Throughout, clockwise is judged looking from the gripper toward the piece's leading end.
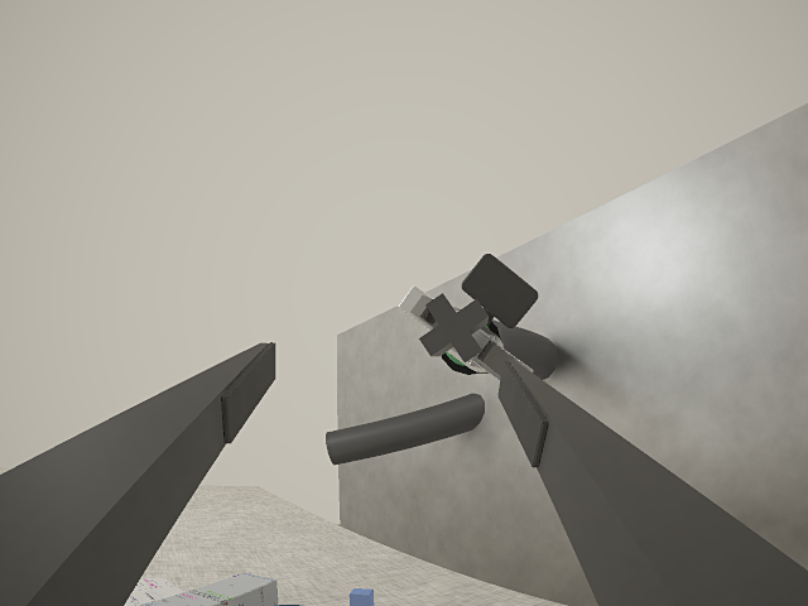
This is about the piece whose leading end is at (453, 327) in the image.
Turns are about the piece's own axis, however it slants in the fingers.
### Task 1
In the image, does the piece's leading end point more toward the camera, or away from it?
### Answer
toward
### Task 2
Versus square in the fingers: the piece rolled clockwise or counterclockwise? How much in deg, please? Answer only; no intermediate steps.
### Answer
counterclockwise, 20°
